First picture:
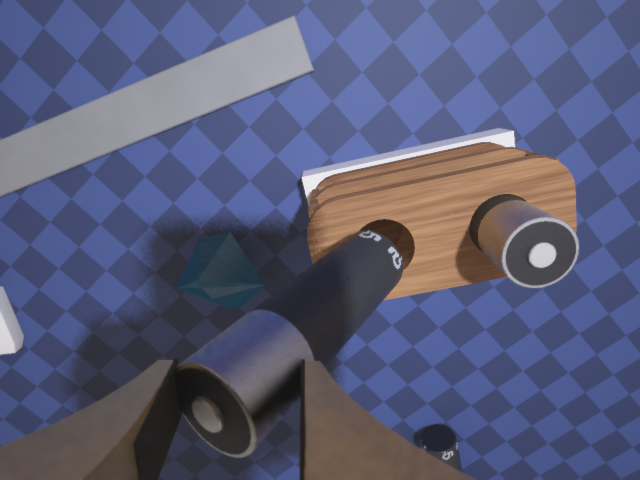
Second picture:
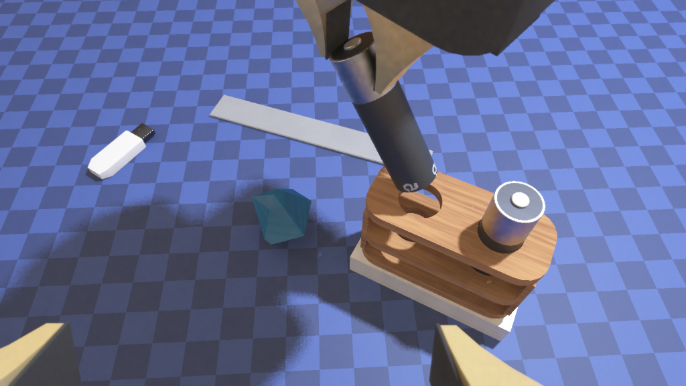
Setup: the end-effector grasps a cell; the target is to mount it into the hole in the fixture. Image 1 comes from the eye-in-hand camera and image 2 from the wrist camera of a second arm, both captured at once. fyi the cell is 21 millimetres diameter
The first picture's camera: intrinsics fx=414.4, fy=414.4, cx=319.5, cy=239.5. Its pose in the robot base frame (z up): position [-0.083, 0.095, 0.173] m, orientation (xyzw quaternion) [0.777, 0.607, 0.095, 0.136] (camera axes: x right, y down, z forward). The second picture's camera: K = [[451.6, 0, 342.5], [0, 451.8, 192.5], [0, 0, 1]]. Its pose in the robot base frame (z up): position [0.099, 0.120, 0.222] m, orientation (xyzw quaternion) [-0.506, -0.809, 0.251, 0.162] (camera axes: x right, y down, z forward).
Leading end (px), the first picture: (371, 261)
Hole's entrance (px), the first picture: (383, 249)
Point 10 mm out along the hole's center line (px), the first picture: (387, 260)
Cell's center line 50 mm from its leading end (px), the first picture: (276, 350)
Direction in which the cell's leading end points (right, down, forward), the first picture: [0.52, -0.36, 0.77]
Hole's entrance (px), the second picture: (420, 199)
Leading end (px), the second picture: (416, 177)
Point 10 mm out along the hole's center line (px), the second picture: (423, 187)
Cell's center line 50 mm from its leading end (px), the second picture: (373, 88)
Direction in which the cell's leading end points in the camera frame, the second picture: [0.44, 0.71, 0.56]
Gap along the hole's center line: 13 mm
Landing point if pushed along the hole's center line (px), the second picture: (412, 193)
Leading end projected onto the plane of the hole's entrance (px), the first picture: (368, 247)
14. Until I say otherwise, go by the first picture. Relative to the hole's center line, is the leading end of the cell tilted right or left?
Right
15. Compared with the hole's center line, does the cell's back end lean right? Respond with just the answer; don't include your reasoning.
No
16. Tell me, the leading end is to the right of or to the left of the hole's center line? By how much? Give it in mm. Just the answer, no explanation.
Left, 5 mm
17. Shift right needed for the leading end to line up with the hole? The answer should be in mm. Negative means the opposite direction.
5
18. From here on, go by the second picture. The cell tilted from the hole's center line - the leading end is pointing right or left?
Right
